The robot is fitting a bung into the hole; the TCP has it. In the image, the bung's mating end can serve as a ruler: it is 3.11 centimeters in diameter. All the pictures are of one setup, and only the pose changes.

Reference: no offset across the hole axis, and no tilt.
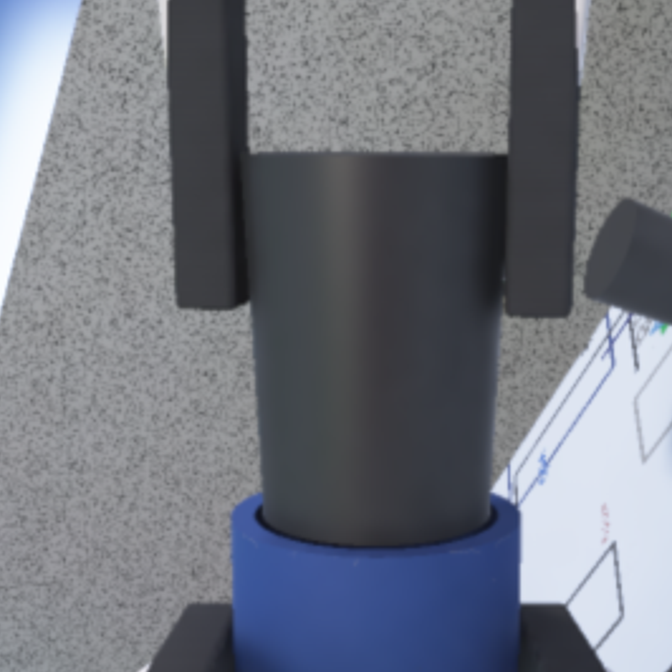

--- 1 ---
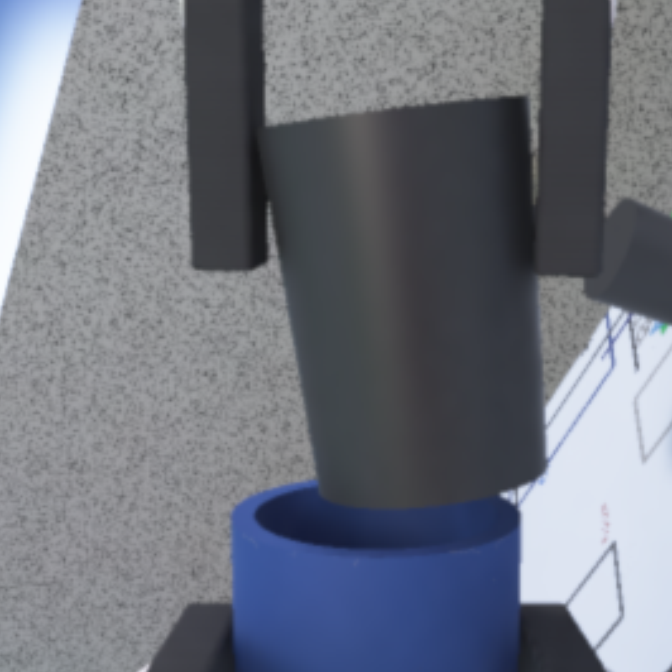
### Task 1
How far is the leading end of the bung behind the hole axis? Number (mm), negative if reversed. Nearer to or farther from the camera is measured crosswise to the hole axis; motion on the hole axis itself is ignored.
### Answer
-1
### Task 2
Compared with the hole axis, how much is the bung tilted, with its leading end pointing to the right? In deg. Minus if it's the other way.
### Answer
6.8
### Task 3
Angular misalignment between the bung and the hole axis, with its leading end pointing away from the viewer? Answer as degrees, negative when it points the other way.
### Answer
-1.0
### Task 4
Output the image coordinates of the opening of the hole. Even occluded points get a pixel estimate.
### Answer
[376, 512]

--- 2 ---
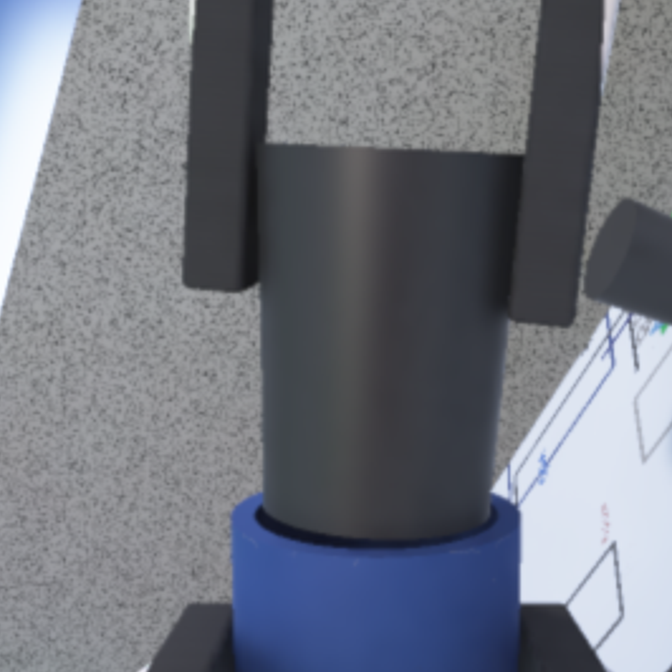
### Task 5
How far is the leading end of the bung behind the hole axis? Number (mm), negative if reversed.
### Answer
0
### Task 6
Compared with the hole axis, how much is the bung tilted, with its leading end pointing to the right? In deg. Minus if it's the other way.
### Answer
-2.4
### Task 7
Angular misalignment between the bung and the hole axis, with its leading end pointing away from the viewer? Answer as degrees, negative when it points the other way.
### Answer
-0.7
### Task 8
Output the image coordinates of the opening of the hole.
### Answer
[376, 512]

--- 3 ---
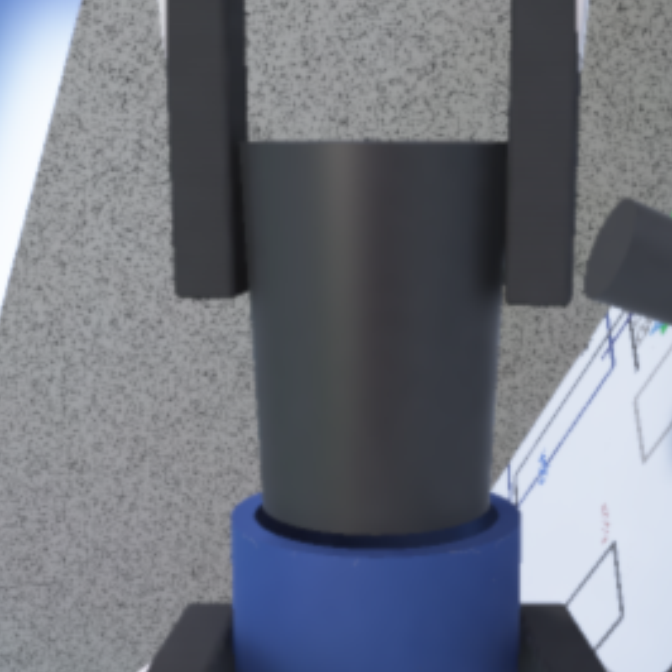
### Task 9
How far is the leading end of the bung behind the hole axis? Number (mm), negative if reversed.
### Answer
0
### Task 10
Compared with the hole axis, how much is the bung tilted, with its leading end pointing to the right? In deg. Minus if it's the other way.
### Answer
0.0
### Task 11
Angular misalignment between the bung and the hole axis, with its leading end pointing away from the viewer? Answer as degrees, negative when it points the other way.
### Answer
0.0
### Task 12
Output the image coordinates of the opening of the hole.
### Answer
[376, 512]

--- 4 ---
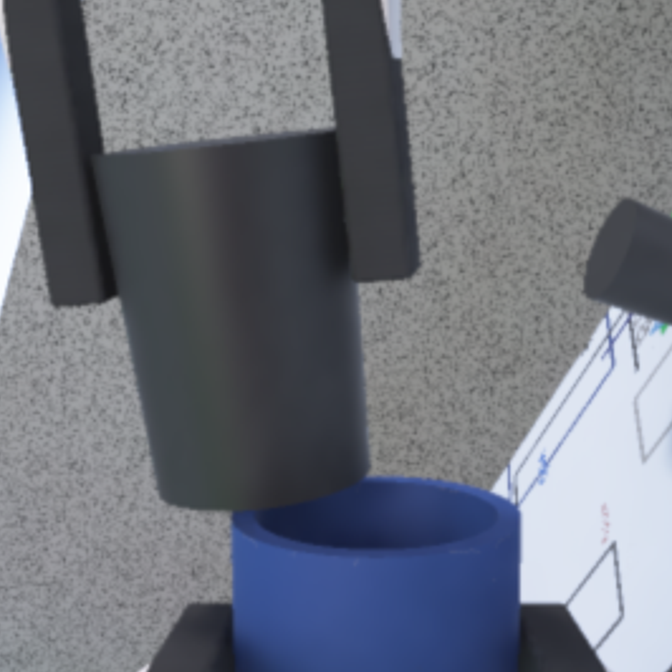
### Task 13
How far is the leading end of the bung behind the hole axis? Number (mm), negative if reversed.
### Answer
12
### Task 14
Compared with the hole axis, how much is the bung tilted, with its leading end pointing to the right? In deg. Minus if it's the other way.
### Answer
6.0
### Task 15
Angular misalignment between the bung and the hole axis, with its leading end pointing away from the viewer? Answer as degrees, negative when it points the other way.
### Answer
1.3
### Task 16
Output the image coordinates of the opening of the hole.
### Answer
[376, 512]

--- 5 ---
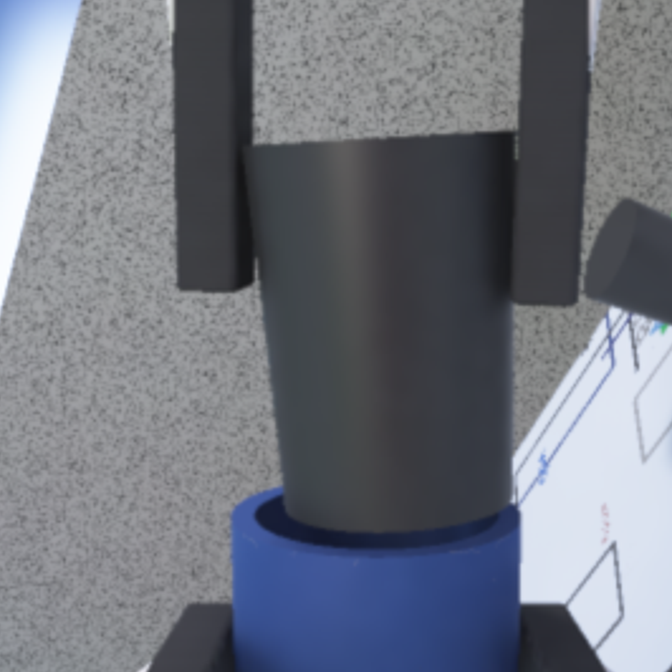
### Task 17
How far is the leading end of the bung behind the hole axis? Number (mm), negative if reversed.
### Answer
-1
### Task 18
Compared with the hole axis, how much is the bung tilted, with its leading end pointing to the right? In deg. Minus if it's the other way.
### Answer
3.3
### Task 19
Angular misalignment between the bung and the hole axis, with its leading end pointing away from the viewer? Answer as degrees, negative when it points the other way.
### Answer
-0.5
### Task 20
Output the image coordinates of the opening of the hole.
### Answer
[376, 512]

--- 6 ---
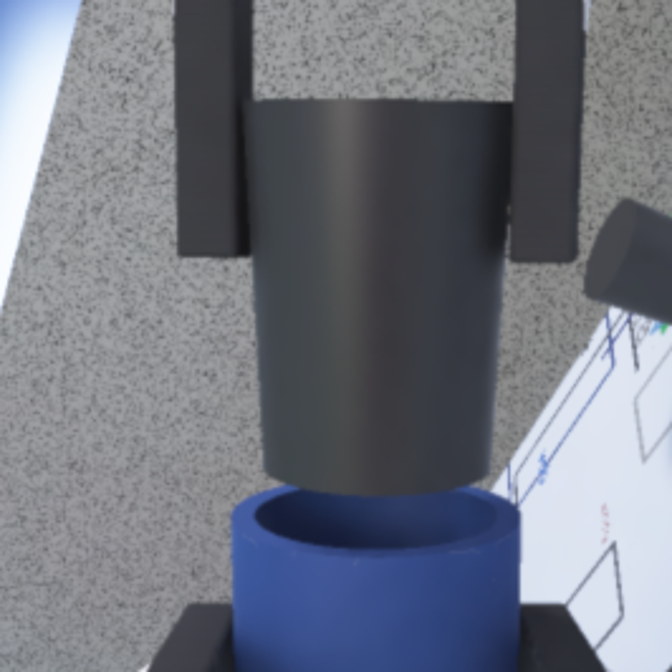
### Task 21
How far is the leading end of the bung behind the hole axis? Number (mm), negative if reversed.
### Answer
0
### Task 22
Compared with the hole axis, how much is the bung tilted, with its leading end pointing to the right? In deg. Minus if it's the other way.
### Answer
-0.4
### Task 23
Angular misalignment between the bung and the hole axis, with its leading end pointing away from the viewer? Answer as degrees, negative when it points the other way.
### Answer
0.1
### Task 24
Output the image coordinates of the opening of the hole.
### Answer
[376, 512]

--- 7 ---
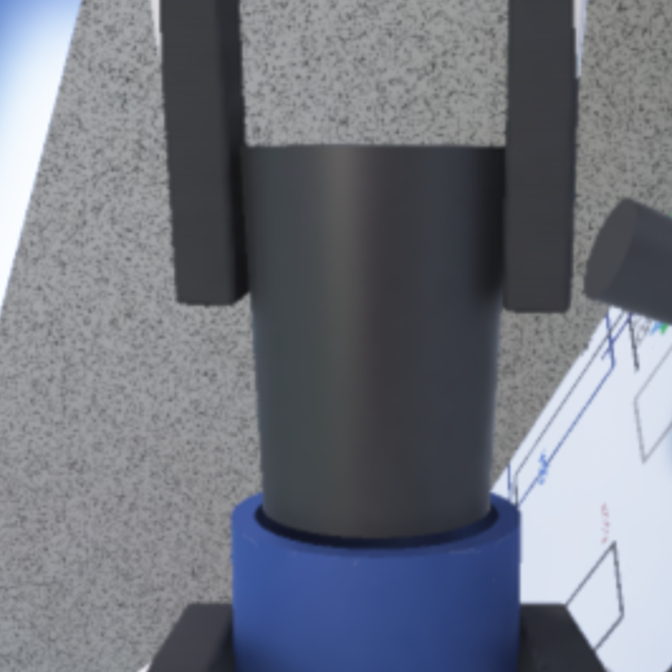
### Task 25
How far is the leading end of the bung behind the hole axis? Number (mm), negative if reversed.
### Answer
0
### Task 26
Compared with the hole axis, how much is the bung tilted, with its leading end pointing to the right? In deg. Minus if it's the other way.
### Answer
0.0
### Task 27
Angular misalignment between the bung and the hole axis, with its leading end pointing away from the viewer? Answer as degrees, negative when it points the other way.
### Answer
-0.2
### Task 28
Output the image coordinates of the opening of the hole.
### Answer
[376, 512]
